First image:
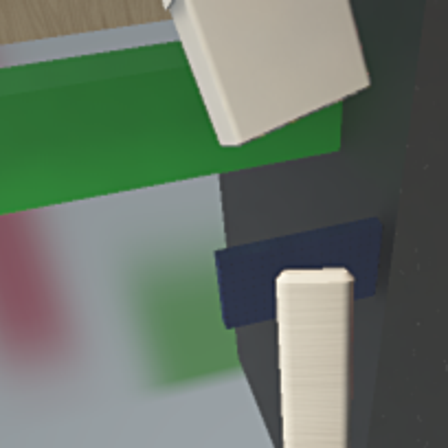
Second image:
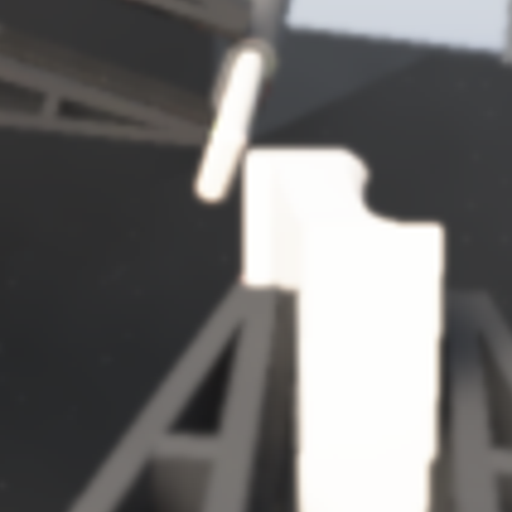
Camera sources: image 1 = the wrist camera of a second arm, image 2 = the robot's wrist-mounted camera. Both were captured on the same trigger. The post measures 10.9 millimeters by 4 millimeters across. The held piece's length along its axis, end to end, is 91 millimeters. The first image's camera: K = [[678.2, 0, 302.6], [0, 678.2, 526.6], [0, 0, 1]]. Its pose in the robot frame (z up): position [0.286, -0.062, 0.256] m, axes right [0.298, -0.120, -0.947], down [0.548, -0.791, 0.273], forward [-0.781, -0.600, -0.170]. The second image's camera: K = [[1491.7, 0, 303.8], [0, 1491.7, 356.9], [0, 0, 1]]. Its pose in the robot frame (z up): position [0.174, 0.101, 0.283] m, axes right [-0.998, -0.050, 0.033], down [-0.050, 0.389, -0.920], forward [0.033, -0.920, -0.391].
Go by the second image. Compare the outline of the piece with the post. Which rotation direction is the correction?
Clockwise

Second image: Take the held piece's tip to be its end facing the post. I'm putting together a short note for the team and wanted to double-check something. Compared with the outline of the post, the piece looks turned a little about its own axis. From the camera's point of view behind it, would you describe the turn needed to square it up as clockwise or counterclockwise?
Clockwise

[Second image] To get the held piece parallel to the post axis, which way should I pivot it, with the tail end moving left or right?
Left

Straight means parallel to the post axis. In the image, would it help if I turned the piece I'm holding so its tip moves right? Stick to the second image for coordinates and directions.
Yes

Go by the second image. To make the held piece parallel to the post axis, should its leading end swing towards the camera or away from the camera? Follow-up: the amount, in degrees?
18° towards

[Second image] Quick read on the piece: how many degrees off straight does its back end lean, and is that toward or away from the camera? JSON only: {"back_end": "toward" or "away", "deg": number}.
{"back_end": "toward", "deg": 18}
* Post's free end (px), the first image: x=315, y=271
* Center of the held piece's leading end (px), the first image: x=293, y=118
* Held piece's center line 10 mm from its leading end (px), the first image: x=266, y=33
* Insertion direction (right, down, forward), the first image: [0.02, 0.81, 0.58]
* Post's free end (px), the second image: x=220, y=169
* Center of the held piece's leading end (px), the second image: x=297, y=232
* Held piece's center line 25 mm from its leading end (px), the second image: x=309, y=258
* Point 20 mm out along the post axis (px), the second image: x=203, y=230
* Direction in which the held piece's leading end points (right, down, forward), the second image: [-0.05, -0.19, 0.98]
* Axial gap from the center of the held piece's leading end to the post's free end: 17.6 mm
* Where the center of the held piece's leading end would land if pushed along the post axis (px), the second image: x=304, y=178
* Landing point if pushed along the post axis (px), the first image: x=297, y=252

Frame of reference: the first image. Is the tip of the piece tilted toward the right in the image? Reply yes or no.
yes

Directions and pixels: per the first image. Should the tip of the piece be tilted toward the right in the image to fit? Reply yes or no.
no

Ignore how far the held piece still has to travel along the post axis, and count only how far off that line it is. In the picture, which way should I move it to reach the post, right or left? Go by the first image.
right

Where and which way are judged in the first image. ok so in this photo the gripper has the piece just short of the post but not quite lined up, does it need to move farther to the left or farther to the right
farther to the right
